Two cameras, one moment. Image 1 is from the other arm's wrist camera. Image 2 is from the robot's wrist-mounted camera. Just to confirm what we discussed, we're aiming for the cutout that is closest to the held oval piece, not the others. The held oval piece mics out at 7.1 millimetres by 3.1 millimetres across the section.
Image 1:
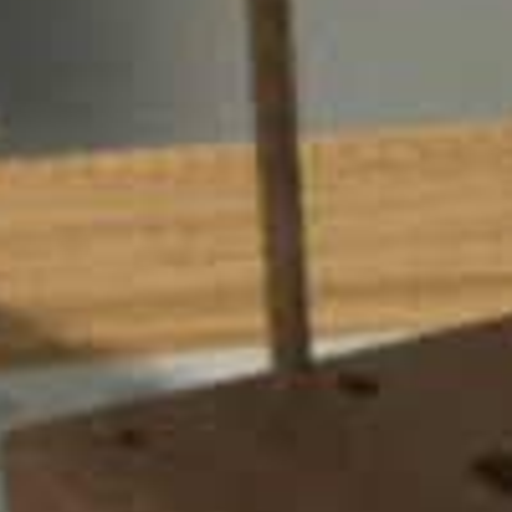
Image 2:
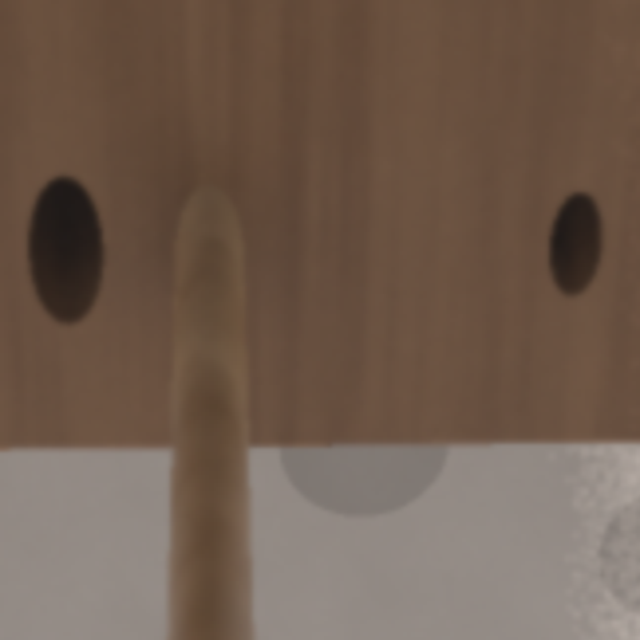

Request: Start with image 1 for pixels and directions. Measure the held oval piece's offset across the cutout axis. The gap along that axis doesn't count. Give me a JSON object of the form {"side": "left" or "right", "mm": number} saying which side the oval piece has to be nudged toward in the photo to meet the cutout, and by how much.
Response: {"side": "right", "mm": 6}

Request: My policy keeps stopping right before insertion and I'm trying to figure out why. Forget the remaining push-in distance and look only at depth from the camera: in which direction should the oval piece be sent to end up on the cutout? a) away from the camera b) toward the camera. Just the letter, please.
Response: a

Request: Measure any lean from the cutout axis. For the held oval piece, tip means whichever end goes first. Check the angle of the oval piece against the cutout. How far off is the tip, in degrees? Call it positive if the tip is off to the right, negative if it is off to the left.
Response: -2°
